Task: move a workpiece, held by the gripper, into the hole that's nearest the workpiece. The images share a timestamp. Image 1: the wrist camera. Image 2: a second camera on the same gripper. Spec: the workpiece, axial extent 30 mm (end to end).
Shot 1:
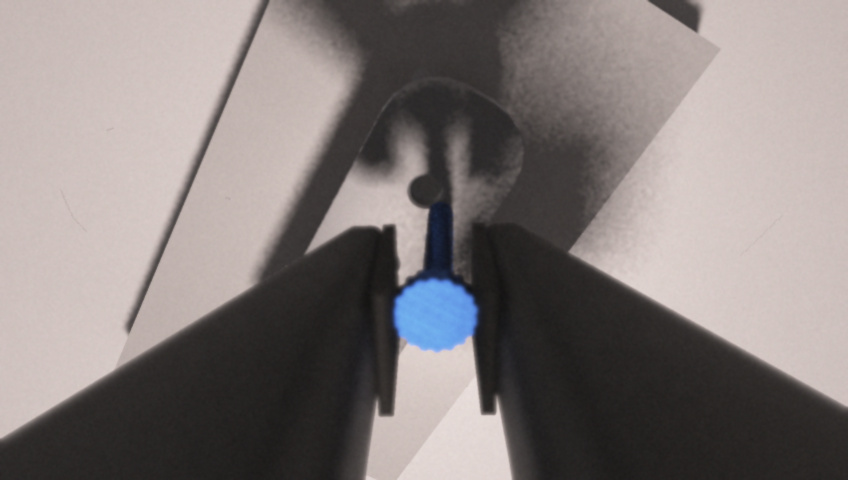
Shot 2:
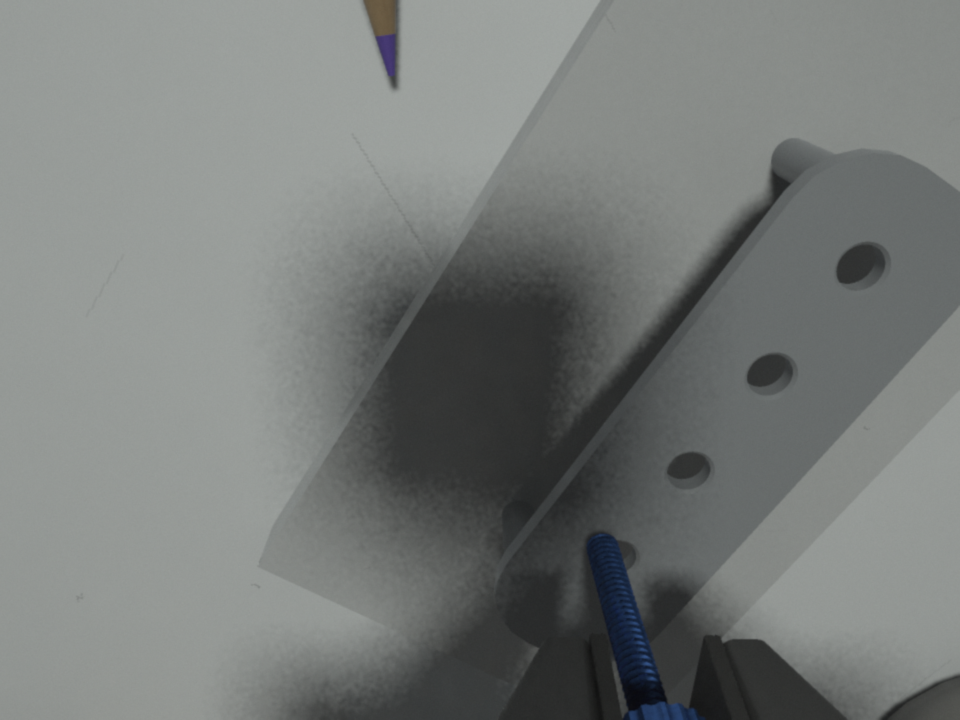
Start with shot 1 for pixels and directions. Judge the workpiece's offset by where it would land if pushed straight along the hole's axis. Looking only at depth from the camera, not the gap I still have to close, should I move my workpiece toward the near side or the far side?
Toward the near side.
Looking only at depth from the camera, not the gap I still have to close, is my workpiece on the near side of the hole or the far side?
It's on the far side.
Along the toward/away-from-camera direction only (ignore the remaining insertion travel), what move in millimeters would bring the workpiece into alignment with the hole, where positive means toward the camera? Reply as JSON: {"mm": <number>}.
{"mm": 3}
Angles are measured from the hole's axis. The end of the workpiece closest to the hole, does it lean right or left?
It leans right.
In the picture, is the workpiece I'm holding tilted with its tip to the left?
No
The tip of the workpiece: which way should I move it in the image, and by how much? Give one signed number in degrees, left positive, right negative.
2.2°
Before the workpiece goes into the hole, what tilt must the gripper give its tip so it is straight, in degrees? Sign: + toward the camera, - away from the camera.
+1.8°
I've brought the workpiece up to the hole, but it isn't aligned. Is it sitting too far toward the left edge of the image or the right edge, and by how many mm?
The right edge, 2 mm
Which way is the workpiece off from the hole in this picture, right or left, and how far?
Right, 2 mm
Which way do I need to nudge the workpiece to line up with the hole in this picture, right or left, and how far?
Left, 2 mm
